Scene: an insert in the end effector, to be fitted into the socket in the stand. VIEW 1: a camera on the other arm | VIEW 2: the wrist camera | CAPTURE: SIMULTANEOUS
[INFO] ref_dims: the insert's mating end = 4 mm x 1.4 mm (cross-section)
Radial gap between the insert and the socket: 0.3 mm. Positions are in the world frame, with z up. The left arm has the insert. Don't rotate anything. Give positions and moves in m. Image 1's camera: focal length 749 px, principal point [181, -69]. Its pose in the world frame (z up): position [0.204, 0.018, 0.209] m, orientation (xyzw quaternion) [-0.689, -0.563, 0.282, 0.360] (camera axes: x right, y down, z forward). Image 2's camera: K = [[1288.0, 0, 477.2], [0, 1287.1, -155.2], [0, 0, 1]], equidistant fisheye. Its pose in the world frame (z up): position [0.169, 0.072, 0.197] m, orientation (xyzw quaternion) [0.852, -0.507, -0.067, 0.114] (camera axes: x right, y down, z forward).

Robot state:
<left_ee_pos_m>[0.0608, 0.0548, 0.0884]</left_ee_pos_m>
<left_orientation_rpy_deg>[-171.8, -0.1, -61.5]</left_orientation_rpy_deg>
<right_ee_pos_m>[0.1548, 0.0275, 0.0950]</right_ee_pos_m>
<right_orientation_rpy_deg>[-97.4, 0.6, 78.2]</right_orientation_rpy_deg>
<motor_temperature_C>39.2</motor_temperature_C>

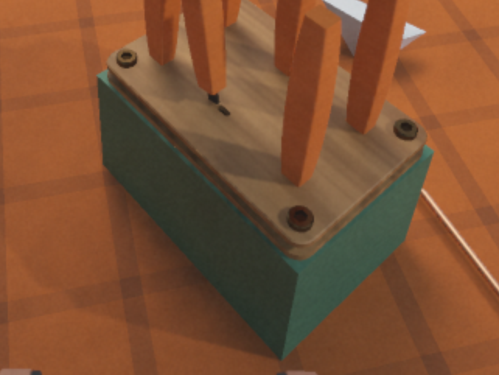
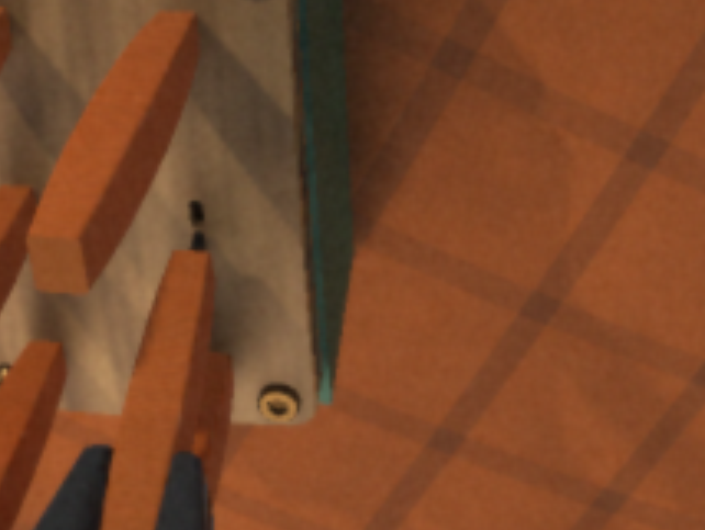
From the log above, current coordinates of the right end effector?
[0.1548, 0.0275, 0.0950]
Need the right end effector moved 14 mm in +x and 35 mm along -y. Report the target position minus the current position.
[0.0140, -0.0350, 0.0000]
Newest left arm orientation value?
[-171.8, -0.1, -61.5]
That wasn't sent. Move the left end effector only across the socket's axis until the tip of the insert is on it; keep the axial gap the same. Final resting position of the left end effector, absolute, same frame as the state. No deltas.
[0.0639, 0.0568, 0.0884]
